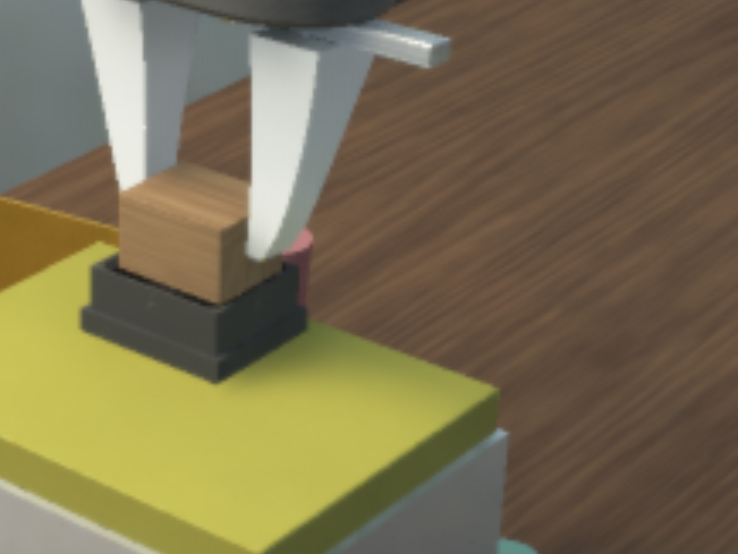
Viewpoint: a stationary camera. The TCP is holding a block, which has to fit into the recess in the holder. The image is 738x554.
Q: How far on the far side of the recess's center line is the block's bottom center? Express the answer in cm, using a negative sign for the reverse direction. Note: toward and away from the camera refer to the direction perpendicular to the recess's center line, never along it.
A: -0.14
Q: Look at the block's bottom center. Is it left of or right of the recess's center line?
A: right
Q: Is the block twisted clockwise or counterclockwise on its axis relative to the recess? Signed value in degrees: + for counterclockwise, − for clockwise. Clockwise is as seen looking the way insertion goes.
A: 0
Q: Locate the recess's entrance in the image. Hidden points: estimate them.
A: (194, 266)
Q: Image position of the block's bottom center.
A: (200, 268)
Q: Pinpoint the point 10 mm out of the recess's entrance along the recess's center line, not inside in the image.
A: (194, 232)
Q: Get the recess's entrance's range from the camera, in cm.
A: 62.5 cm
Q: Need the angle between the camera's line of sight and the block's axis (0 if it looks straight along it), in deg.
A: 63
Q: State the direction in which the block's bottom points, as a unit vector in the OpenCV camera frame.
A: [0.04, 0.87, 0.48]
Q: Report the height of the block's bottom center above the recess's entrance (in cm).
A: 0.01
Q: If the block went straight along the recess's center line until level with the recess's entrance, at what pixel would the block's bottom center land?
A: (200, 268)
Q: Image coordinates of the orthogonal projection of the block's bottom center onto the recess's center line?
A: (194, 265)
